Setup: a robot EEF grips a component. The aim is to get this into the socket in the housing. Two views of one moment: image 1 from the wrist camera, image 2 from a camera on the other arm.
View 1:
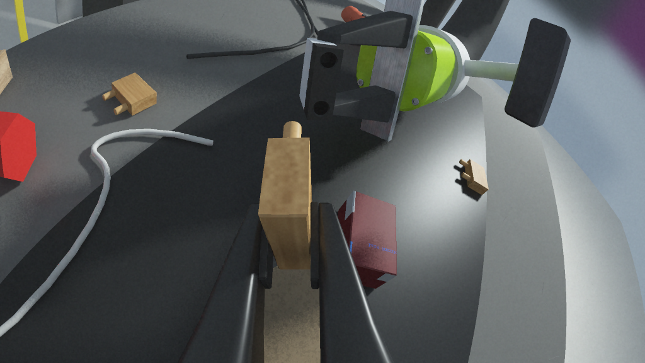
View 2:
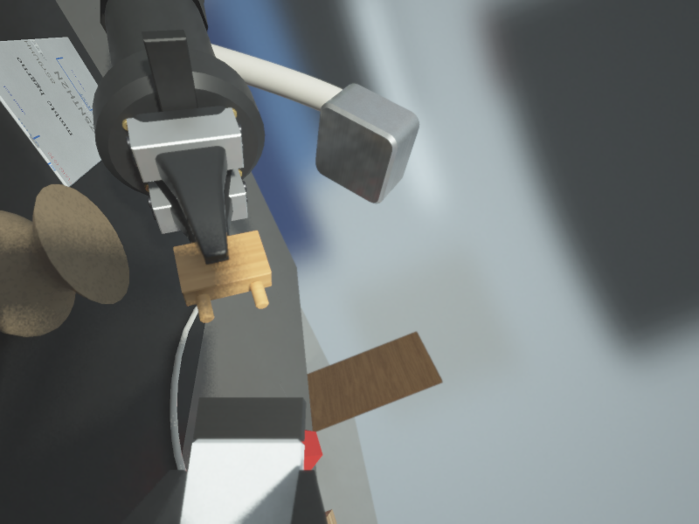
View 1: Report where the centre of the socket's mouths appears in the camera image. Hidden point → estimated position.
[324, 85]
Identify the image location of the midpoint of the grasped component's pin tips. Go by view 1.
[294, 150]
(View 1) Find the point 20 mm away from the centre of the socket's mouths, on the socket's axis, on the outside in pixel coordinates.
[335, 102]
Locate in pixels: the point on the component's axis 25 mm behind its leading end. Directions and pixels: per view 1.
[290, 229]
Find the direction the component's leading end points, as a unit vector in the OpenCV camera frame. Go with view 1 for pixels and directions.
[-0.02, -0.81, 0.59]
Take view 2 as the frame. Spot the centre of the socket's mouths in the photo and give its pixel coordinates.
[254, 399]
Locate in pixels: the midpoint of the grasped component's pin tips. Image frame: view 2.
[235, 313]
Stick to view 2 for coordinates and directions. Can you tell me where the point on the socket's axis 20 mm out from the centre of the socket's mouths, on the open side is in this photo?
[260, 332]
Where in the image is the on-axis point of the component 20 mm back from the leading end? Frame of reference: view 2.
[223, 266]
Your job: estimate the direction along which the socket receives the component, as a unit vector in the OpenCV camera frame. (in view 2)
[0.00, 0.90, -0.43]
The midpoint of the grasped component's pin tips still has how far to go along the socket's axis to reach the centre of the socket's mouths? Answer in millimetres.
31 mm
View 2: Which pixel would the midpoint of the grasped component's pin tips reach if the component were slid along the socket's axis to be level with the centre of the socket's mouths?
[224, 406]
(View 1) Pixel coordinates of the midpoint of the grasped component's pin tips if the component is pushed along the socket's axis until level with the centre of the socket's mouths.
[288, 112]
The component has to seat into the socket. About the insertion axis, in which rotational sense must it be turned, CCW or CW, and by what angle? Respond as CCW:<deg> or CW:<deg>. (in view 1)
CW:10
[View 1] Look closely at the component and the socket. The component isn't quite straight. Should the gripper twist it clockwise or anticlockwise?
clockwise
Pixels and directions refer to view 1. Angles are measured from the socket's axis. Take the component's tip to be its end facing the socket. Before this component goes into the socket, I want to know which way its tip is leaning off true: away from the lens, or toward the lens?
Toward the lens
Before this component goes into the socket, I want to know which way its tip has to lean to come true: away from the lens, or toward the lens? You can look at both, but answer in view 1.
Away from the lens
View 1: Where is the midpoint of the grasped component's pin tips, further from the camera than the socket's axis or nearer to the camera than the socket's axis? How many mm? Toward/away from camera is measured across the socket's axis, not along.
further, 5 mm
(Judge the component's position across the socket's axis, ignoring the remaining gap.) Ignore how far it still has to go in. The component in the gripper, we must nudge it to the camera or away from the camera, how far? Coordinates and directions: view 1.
To the camera, 5 mm.
